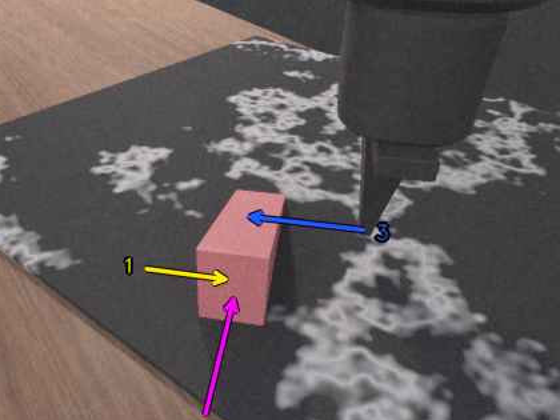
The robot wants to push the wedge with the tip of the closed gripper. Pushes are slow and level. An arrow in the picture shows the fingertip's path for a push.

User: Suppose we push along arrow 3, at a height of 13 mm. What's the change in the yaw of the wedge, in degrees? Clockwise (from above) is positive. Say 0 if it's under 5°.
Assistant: -23
